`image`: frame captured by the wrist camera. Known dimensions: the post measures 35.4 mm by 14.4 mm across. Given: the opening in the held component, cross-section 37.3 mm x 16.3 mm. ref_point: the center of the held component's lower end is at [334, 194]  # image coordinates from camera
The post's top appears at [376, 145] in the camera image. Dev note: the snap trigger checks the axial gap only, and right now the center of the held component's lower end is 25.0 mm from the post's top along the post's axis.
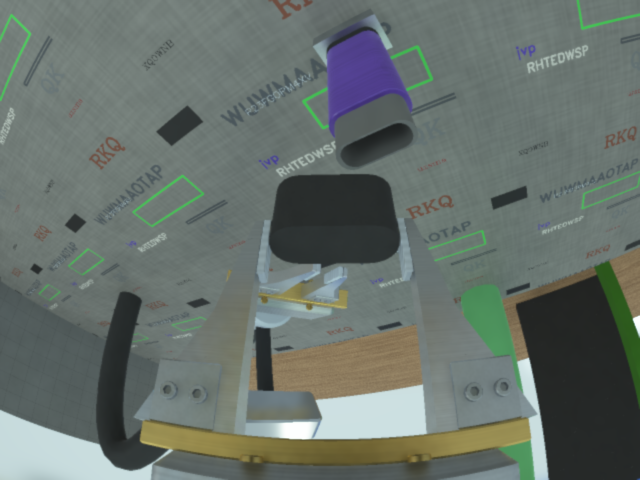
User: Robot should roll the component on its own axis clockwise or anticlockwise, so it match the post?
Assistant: anticlockwise

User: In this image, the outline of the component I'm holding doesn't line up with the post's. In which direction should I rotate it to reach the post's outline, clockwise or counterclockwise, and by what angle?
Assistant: Counterclockwise, 30°.

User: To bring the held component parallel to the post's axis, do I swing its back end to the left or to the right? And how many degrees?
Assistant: right, 1°

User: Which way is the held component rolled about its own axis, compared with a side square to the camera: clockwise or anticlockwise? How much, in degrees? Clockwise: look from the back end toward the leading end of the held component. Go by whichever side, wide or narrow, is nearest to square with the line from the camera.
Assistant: 0°

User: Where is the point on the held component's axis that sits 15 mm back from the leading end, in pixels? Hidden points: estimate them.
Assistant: [334, 227]

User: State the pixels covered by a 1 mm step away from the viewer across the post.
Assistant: 2.0

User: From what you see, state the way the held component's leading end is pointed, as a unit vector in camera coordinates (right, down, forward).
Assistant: [0.02, -0.79, 0.61]

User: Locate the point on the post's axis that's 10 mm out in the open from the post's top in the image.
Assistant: [379, 161]

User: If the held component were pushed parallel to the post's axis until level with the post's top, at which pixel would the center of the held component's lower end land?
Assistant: [332, 152]

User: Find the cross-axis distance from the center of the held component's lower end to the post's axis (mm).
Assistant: 18 mm
